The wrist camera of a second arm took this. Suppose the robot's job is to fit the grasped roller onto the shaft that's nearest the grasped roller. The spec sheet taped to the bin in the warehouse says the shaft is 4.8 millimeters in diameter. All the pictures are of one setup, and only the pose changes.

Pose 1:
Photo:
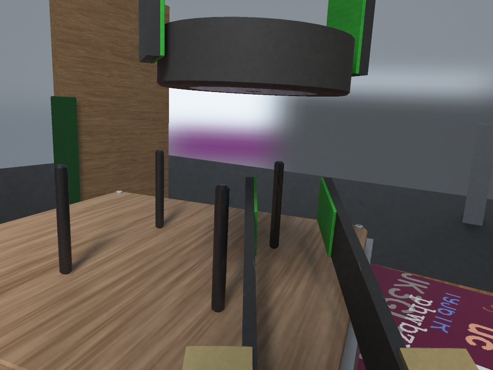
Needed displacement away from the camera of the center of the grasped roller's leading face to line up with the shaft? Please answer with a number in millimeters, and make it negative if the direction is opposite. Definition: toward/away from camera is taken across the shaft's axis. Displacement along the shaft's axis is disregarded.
7.1

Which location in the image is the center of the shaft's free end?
(222, 184)

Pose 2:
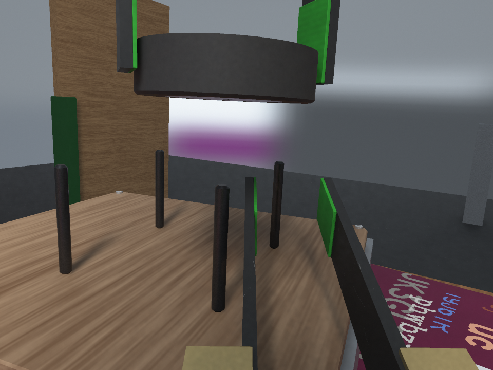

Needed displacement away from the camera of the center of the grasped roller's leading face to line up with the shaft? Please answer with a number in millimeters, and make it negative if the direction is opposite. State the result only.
0.0

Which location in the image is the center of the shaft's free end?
(222, 184)

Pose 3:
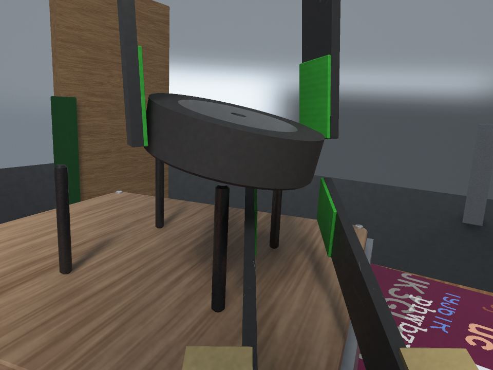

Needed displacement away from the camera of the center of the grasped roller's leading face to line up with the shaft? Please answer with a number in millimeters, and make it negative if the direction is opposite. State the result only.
-0.1

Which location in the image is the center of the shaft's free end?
(222, 184)

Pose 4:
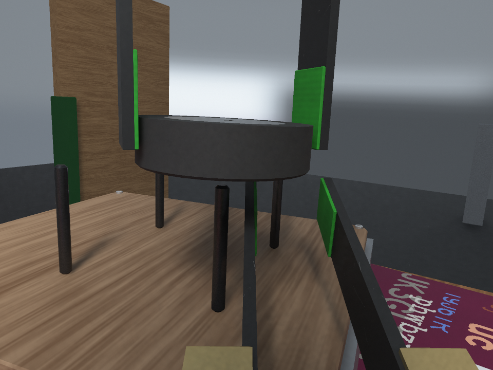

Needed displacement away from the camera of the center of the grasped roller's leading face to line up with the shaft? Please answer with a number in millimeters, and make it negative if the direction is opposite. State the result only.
0.0

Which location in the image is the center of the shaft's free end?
(222, 184)

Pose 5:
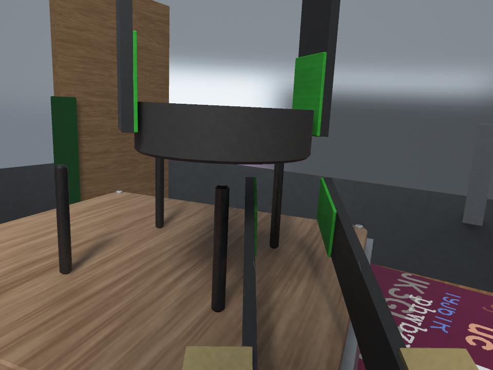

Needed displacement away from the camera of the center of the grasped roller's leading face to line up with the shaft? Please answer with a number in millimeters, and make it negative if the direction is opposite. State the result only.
0.0

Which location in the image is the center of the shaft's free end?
(222, 184)

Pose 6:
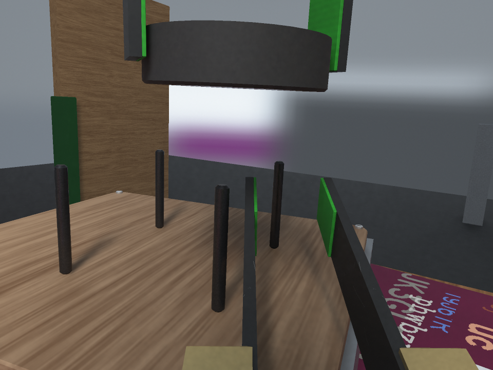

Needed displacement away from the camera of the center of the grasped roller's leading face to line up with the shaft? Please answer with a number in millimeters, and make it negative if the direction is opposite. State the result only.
2.5

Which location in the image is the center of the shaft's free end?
(222, 184)

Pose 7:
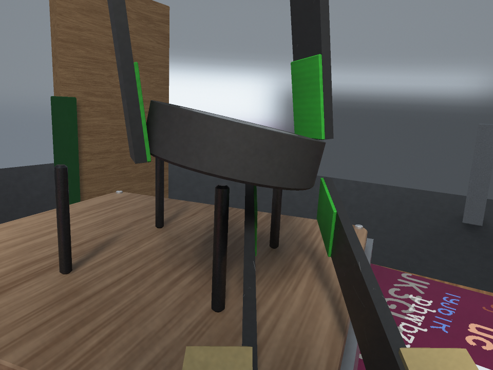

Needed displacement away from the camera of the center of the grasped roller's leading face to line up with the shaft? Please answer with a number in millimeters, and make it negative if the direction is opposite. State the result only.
1.3

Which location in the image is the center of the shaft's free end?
(222, 184)

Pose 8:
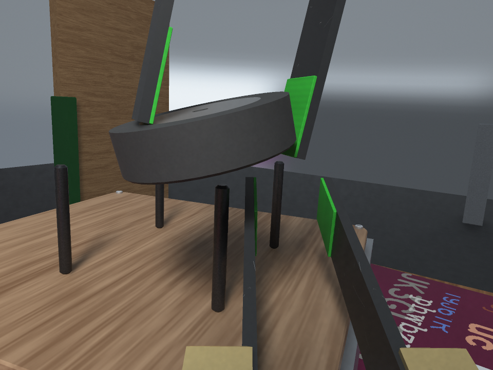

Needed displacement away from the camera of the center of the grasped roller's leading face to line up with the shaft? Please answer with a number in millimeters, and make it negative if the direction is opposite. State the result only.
1.4

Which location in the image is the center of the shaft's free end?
(222, 184)
